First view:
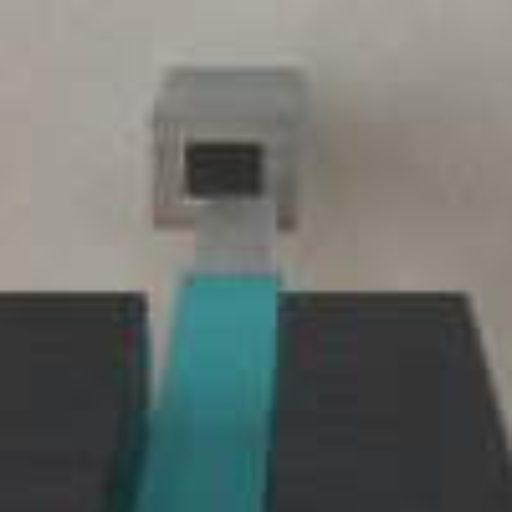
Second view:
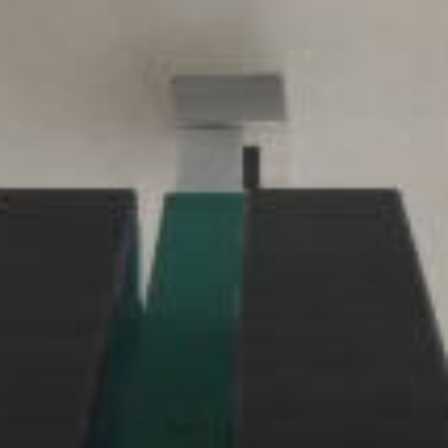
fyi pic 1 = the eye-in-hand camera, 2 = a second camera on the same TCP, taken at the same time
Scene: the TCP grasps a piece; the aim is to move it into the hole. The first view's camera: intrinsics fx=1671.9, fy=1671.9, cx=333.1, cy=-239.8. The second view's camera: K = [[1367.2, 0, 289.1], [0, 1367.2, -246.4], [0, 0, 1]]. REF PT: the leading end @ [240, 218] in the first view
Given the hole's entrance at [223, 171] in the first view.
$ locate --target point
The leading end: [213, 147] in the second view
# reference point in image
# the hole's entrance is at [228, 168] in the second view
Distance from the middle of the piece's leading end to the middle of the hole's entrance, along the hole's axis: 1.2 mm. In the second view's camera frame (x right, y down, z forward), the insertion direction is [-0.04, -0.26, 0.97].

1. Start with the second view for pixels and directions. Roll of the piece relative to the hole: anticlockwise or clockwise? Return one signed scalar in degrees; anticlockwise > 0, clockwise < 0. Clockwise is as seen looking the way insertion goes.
0.0
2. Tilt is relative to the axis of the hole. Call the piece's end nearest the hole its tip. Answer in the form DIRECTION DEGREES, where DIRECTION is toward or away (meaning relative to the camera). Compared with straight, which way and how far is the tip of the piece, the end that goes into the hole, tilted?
away 2.1
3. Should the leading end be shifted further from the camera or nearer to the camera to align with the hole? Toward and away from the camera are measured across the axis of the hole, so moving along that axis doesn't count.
further
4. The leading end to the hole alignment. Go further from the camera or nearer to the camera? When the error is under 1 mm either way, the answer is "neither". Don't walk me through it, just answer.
further
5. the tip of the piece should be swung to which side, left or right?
left
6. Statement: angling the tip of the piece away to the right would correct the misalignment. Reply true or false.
false
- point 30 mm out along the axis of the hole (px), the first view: [159, 444]
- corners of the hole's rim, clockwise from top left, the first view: [184, 142], [262, 144], [263, 200], [185, 199]
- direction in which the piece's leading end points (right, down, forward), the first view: [0.00, -0.22, 0.98]
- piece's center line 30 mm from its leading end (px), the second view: [184, 410]
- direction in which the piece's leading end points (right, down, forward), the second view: [0.00, -0.22, 0.98]
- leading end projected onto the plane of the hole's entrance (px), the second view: [213, 139]
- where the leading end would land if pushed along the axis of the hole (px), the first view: [242, 210]
